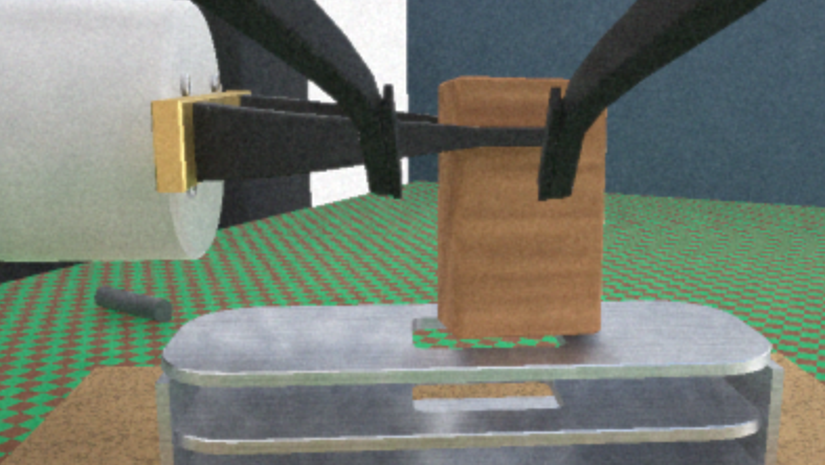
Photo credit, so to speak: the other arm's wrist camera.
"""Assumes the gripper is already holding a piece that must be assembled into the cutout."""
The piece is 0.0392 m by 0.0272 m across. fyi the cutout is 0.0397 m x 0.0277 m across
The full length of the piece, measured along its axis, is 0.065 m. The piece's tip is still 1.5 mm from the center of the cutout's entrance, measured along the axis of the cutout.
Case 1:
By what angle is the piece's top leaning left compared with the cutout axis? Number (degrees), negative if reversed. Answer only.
0

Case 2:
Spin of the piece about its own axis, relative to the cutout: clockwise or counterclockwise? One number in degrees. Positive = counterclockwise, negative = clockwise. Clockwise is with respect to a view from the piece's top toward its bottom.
8

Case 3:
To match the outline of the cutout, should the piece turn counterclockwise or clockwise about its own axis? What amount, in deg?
Clockwise, 8°

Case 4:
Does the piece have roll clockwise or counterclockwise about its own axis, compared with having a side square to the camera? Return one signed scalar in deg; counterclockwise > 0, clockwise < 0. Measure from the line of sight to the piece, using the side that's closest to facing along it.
17

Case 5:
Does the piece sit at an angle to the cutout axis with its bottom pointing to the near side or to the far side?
Near side

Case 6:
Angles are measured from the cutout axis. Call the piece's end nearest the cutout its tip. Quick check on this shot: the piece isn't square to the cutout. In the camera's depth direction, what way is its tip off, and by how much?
Toward the camera, 5°

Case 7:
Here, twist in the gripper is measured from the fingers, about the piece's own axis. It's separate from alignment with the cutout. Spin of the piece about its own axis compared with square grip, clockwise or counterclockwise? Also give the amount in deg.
Counterclockwise, 8°

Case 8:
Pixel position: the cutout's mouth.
(485, 331)

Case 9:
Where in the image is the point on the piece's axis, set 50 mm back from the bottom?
(519, 138)

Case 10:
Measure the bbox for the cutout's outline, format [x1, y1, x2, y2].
[410, 315, 569, 349]

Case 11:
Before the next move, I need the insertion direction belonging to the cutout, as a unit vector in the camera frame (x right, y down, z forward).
[-0.01, 0.98, 0.20]

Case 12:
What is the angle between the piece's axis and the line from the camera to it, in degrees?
78°

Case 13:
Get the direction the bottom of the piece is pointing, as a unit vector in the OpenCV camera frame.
[-0.01, 0.99, 0.12]

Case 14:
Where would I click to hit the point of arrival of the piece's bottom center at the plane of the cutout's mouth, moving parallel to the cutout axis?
(516, 331)

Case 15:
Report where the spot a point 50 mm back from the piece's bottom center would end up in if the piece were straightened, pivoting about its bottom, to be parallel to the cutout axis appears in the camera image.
(520, 139)

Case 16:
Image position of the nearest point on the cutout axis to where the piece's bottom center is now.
(485, 325)

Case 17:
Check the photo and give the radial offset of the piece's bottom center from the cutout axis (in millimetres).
8.2 mm
